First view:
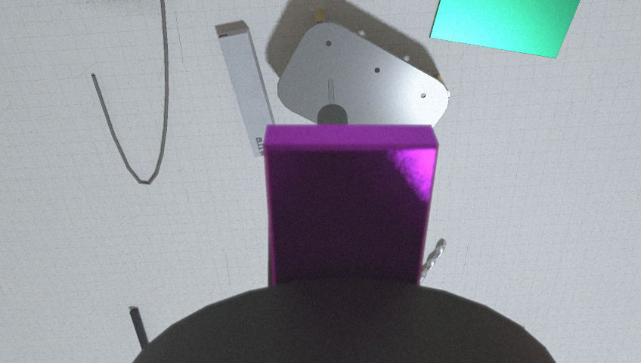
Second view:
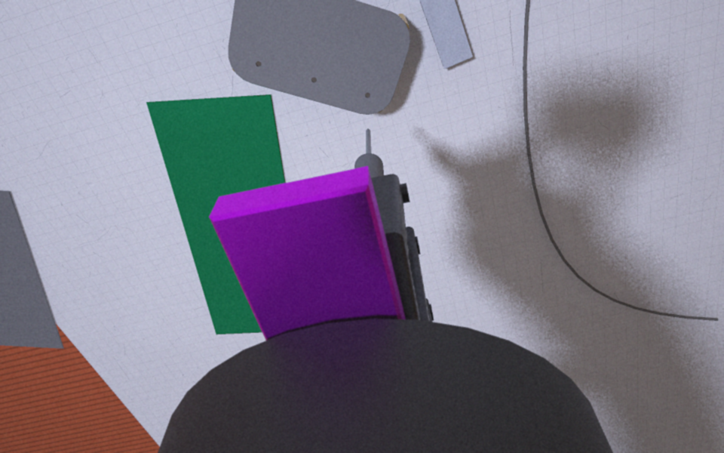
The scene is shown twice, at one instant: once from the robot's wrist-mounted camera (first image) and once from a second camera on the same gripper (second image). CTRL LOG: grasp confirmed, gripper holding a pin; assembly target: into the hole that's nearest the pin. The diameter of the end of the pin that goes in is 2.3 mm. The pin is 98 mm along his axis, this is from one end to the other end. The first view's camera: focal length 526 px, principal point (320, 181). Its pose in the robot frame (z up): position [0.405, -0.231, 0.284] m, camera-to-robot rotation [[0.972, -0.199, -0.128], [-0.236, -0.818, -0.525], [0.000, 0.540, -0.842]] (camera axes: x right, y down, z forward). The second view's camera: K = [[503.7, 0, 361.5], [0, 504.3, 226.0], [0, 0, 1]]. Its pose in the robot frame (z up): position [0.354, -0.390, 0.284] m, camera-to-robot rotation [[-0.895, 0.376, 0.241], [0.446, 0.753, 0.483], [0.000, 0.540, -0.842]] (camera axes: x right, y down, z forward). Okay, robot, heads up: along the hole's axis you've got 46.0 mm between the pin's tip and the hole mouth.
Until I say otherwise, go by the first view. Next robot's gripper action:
It's lined up and straight, so push it straight in.
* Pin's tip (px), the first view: (330, 78)
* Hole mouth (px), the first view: (328, 43)
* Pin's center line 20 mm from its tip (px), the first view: (331, 97)
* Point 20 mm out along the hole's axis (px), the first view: (329, 57)
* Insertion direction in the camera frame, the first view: [0.00, -0.54, 0.84]
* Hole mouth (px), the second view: (367, 95)
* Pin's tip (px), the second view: (368, 128)
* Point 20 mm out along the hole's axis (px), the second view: (368, 108)
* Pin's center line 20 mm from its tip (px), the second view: (368, 146)
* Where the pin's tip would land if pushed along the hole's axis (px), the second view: (367, 95)
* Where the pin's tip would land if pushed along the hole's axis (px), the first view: (329, 43)
